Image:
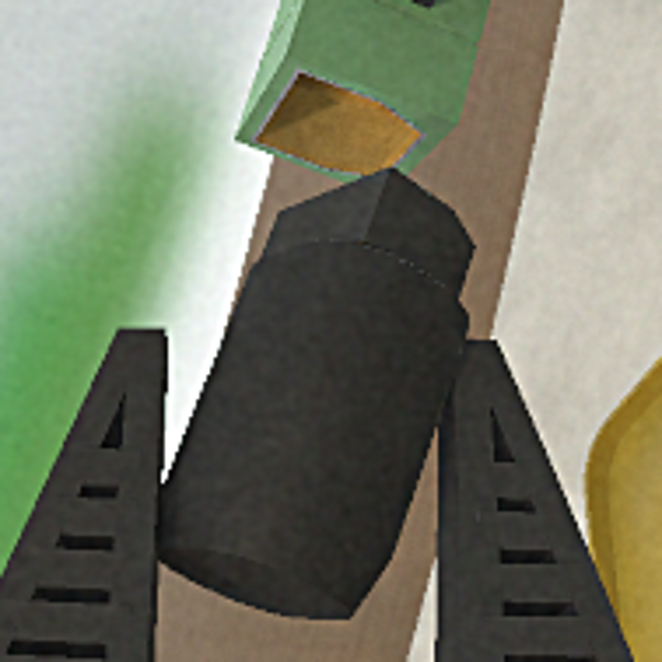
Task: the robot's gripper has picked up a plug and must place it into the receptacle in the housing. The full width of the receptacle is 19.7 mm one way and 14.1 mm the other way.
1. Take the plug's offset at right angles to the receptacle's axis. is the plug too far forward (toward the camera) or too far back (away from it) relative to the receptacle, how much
too far forward, 4.5 mm
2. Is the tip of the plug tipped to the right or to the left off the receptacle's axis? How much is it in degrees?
Right, 3°
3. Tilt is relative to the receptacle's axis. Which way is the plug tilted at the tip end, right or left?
Right
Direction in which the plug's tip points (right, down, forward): [0.37, -0.88, 0.32]
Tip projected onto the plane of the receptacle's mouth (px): (409, 134)
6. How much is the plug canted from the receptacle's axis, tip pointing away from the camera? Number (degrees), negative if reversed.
5
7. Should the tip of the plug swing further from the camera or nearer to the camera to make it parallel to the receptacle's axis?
Nearer
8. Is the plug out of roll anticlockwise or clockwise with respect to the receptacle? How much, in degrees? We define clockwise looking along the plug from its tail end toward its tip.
Clockwise, 18°
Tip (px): (384, 223)
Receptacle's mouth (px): (338, 132)
